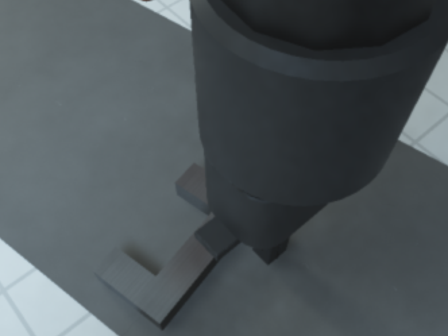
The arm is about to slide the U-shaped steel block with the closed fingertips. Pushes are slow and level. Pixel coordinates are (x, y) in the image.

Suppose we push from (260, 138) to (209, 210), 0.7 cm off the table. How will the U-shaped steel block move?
It slides along with almost no turn.

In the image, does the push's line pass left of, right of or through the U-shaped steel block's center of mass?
Through it

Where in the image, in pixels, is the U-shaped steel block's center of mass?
(186, 246)
